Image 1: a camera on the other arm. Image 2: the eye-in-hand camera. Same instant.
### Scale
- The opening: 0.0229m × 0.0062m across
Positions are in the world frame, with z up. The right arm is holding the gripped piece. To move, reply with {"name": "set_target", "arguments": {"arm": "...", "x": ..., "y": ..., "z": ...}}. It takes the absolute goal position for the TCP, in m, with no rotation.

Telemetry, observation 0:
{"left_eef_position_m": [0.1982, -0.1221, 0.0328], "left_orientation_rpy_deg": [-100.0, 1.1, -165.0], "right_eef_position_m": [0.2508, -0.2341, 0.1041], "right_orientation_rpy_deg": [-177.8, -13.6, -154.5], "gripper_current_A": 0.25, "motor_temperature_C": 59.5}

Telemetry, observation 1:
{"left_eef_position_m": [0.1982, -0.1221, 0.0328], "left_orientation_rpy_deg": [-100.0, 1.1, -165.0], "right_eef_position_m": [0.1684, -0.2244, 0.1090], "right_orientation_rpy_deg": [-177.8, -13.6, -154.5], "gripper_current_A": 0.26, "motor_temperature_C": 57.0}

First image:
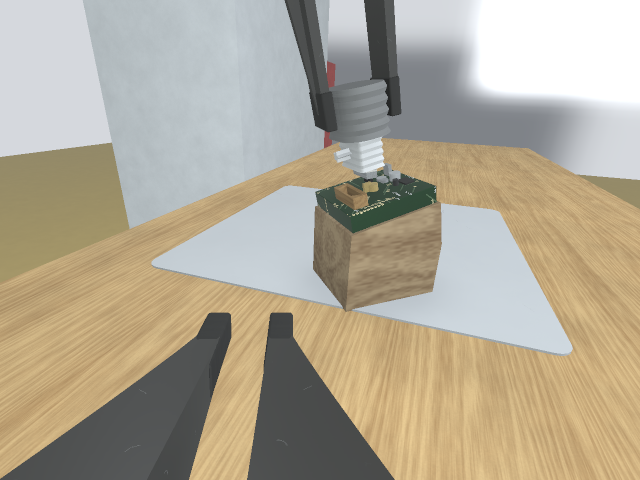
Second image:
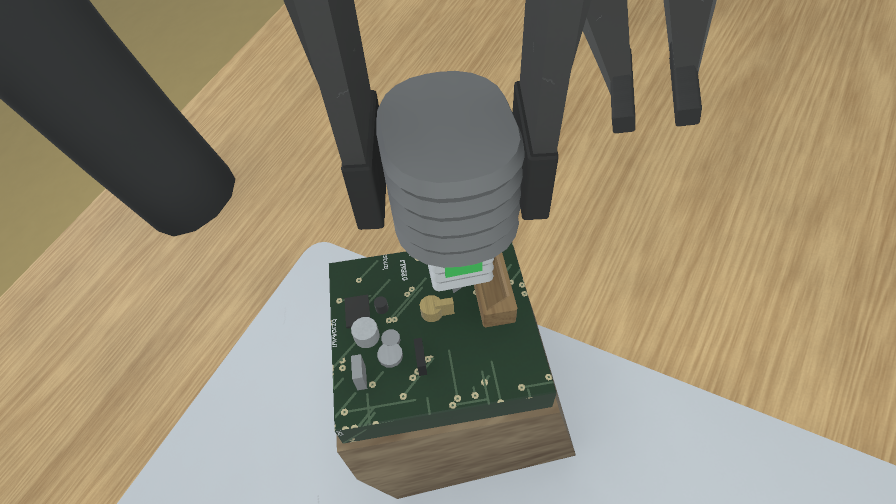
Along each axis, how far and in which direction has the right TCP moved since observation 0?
[-0.0824, 0.0097, 0.0049]
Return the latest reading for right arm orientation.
[-177.8, -13.6, -154.5]
